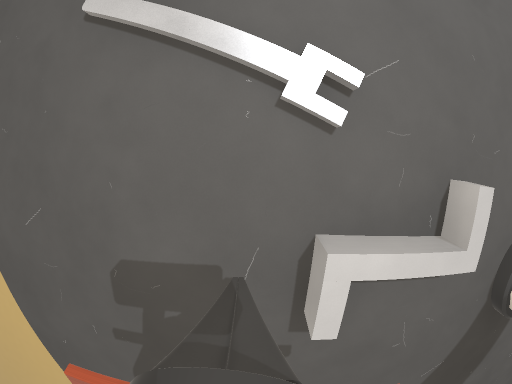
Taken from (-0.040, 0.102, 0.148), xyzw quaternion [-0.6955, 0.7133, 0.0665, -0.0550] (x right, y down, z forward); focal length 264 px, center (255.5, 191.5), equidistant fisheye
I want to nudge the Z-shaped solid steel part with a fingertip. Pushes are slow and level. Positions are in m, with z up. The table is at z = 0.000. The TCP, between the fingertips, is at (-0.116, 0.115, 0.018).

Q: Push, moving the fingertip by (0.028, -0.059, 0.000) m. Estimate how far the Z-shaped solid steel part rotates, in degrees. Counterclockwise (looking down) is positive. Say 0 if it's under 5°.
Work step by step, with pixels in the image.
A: The push goes from (238, 285) to (346, 235).
In the image, it goes mostly right.
The center of mass is at (404, 255).
The push's line passes above the center of mass.
Pushing right, above the center of mass, turns it clockwise.
Answer: -7
